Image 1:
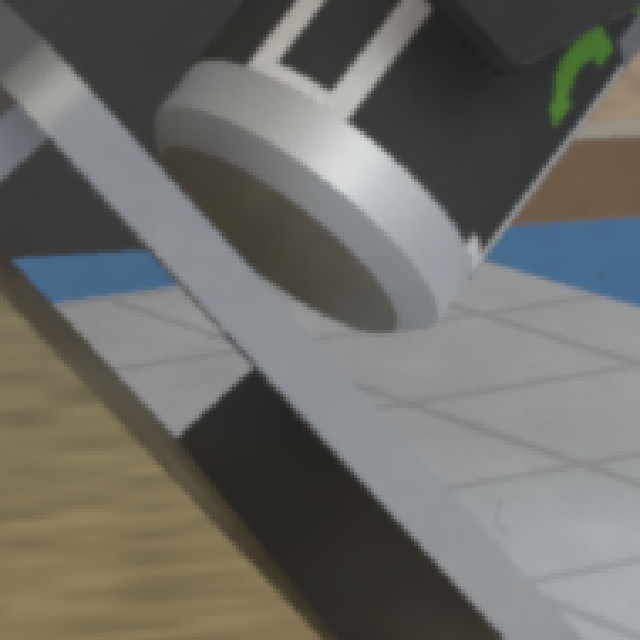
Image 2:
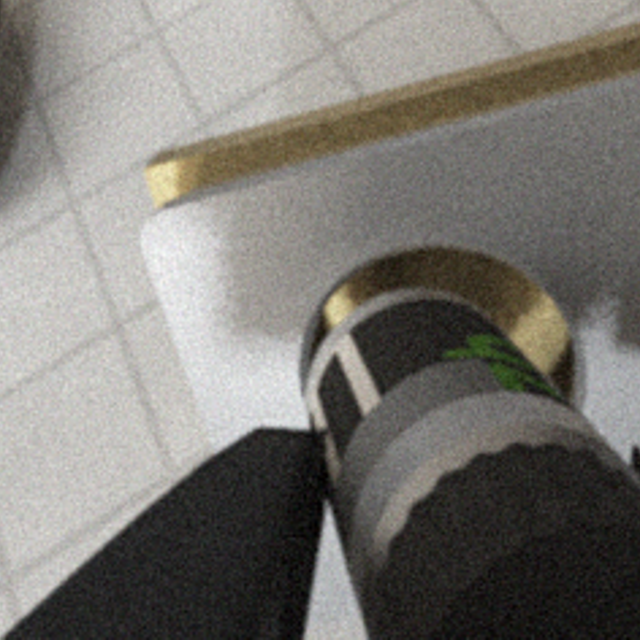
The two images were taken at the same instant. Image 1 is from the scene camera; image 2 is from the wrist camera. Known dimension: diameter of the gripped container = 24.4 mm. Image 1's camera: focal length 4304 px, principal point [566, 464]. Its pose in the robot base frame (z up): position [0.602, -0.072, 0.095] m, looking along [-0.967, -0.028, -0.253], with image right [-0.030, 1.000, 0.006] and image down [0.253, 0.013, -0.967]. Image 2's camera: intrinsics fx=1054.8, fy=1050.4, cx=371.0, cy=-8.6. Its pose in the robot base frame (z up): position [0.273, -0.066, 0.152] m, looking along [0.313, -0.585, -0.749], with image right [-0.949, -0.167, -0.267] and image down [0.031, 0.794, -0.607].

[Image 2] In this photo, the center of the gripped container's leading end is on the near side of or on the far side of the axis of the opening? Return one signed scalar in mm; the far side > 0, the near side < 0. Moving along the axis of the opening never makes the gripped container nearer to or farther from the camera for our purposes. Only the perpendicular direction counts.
0.0

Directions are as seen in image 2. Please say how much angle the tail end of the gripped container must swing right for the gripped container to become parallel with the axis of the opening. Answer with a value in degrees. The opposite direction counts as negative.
-14

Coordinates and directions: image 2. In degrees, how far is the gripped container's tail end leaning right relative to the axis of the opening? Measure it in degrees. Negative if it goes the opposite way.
14

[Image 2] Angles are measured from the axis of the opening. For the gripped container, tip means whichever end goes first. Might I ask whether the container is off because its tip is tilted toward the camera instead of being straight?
No

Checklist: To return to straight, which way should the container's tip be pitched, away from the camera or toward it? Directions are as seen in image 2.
The tip should be pitched 11° toward the camera.
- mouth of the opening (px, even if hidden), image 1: [245, 274]
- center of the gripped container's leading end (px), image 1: [278, 241]
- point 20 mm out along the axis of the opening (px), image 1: [454, 85]
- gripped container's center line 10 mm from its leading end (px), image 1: [361, 133]
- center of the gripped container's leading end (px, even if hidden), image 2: [410, 390]
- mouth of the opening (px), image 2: [441, 377]
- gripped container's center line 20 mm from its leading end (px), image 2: [455, 470]
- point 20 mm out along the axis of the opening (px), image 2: [440, 488]
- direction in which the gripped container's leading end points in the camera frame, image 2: [-0.18, 0.00, 0.98]
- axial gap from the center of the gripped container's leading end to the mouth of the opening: 3.2 mm
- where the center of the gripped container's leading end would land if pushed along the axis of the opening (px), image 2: [411, 375]
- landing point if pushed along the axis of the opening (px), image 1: [244, 272]
